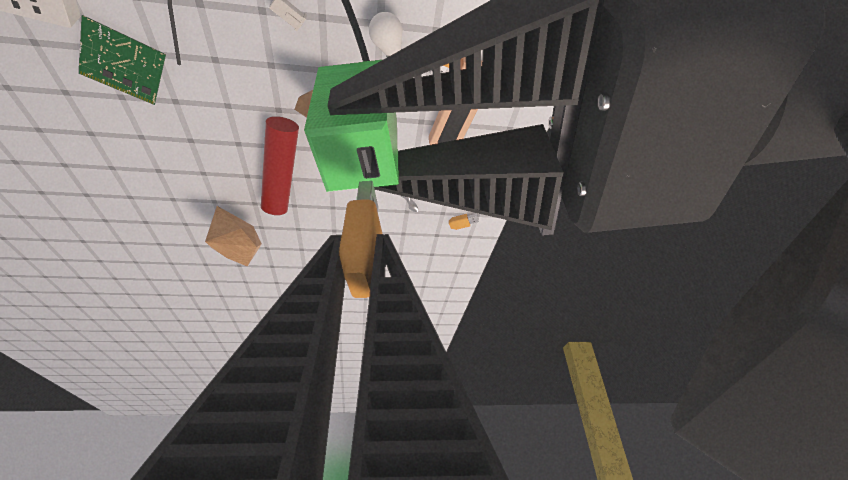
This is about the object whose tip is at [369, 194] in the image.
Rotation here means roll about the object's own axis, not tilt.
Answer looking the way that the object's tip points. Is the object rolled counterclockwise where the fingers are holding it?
Yes
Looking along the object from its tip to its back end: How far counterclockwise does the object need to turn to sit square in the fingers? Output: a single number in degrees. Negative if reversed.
5
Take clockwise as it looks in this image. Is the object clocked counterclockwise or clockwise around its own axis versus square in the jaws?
Counterclockwise
